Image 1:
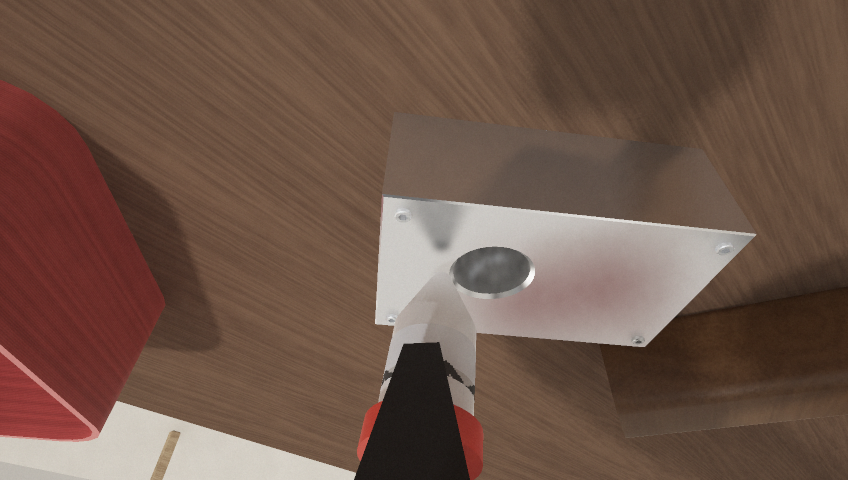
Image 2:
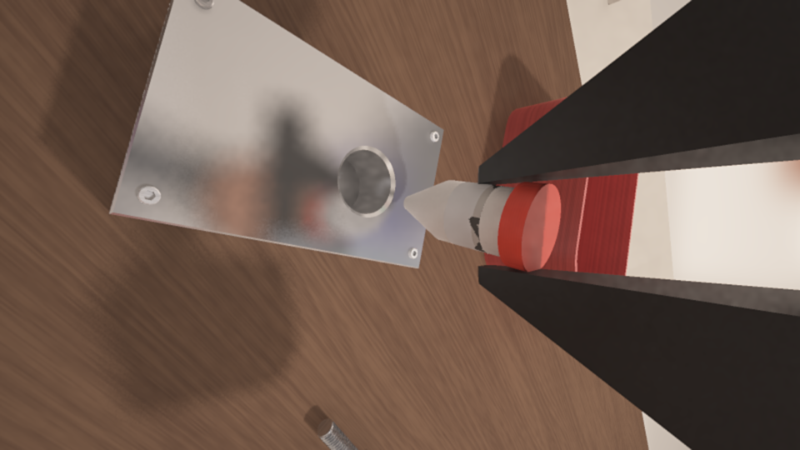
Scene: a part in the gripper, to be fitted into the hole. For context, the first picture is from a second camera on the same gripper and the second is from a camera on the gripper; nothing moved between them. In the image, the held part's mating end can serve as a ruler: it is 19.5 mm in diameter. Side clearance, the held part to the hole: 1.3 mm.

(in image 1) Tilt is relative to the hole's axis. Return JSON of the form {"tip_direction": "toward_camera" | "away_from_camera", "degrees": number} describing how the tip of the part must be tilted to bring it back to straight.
{"tip_direction": "toward_camera", "degrees": 8}
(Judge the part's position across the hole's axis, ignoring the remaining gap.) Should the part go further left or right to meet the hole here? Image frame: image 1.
right
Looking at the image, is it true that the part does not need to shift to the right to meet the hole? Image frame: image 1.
No
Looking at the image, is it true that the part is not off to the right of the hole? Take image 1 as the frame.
Yes
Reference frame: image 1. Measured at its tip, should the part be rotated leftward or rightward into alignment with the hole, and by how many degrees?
Leftward, 4°
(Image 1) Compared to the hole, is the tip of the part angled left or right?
Right.
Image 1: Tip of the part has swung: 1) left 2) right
2
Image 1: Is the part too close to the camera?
Yes.
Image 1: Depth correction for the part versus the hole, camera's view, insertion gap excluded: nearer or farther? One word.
farther
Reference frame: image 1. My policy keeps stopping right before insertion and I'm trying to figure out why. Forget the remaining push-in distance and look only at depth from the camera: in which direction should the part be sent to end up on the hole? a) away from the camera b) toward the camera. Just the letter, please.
a
